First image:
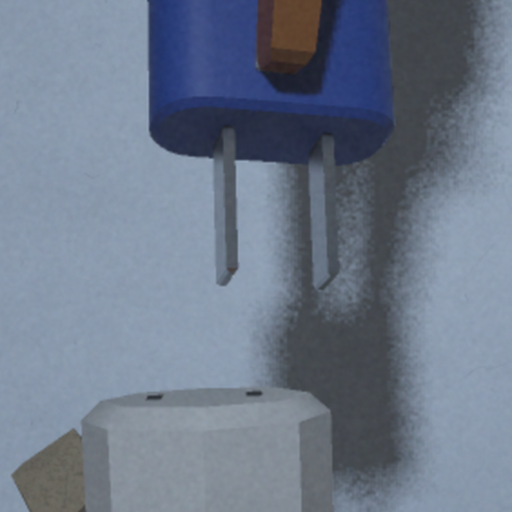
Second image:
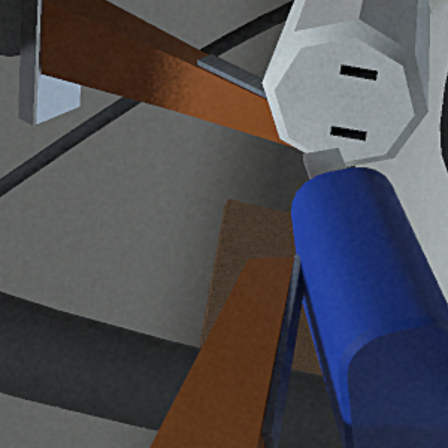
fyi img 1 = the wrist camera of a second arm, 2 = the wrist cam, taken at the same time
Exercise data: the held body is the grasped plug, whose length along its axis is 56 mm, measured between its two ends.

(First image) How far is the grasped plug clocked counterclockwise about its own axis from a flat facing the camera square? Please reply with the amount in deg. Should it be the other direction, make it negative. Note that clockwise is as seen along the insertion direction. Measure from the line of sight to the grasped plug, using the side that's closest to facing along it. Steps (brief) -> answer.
Across its leading end, its midline runs from [221, 278] to [332, 283]
Square to the camera, that would run from [220, 283] to [334, 279]
So it's rolled about 15° counterclockwise
Answer: 15
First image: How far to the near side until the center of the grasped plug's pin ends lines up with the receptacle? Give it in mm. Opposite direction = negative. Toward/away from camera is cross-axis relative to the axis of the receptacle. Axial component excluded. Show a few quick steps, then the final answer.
The first image: leading end at [277, 281], receptacle at [204, 395]
The second image: leading end at [323, 183], receptacle at [353, 103]
Let g be the gap along the axis, d the offset away from the first image's camera, and s the offset to the right in the first image
s ≈ 9.7 mm
In the first image it looks 13.7 mm out along the axis: 1.0 g + 0.09 d = 13.7
In the second image it looks -2.7 mm across the axis (right is positive): 1.0 d + 0.01 s = -2.7
Solving: g = 14.0 mm, d = -2.8 mm
Answer: -2.8
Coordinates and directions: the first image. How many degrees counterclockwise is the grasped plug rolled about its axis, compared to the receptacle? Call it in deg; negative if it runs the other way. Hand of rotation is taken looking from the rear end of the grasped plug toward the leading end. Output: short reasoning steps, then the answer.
Across its leading end, its midline runs from [221, 278] to [332, 283]
Matched to the receptacle, that would run from [219, 282] to [334, 279]
So it's rolled about 13° counterclockwise
Answer: 13
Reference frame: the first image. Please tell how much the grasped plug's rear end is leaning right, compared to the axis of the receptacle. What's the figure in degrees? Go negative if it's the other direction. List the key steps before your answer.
Leading end at [277, 281]
20 mm back along its center line: [272, 129]
If it were straight, that would be at [271, 115]
The difference has a component of 1.7 px right
At about 8.03 px/mm, that's 1.7 / 8.03 = 0.2 mm
Its rear end leans asin(0.2 / 20) = 1° that way, so its leading end points left
Answer: 1
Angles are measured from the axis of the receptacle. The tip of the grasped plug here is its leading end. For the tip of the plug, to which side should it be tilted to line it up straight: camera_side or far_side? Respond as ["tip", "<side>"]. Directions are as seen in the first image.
["tip", "far_side"]
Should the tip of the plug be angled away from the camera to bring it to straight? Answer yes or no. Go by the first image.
yes
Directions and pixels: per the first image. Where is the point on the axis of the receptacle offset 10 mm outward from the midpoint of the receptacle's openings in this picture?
[201, 316]
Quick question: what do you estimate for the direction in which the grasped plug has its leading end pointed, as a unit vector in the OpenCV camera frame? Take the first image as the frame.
[0.03, 0.98, -0.19]
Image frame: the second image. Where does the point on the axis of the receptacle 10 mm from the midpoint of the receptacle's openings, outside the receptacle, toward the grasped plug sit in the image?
[349, 127]
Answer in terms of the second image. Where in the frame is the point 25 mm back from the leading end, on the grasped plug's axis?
[354, 269]
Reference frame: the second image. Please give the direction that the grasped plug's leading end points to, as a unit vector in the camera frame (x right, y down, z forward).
[-0.28, -0.52, 0.81]
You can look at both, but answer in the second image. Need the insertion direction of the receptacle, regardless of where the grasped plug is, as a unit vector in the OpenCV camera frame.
[0.01, -0.48, 0.87]
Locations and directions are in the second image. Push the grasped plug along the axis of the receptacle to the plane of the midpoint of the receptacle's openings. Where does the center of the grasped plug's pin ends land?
[331, 146]
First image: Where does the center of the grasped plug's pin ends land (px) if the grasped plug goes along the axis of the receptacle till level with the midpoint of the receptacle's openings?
[281, 394]
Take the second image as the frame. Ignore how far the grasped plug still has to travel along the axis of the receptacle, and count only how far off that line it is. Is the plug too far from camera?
Yes
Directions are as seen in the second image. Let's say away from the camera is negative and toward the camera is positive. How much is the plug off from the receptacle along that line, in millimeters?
-9.8 mm
